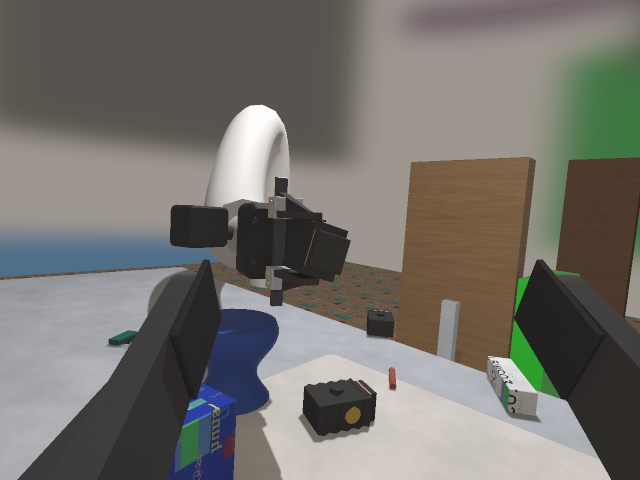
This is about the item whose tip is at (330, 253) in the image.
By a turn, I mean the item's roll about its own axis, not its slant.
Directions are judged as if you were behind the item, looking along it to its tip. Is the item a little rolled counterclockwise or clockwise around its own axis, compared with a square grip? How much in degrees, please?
Counterclockwise, 15°

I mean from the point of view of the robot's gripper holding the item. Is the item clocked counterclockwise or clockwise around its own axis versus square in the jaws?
Counterclockwise

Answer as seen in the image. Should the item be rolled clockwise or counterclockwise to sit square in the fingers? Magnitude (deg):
Counterclockwise, 15°
